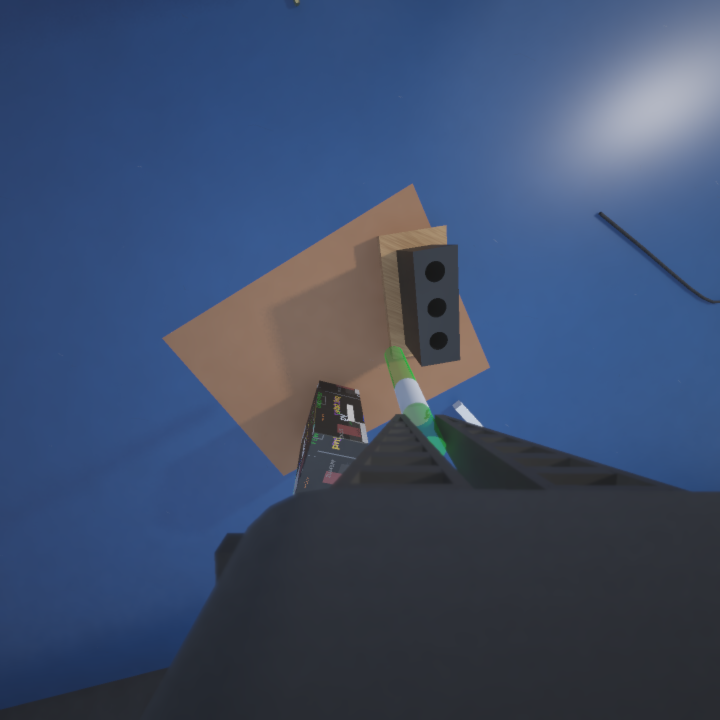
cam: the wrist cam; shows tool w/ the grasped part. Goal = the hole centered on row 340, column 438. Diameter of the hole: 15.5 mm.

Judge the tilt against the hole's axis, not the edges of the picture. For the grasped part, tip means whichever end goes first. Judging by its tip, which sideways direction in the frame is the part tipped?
Right
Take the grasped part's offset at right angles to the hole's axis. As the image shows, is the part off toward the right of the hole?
No
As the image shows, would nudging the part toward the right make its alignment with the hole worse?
No
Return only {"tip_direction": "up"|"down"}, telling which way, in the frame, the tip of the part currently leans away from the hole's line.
{"tip_direction": "up"}
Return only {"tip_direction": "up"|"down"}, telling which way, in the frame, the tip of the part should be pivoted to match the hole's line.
{"tip_direction": "down"}
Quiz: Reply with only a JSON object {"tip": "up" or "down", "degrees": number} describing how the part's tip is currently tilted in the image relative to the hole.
{"tip": "up", "degrees": 3}
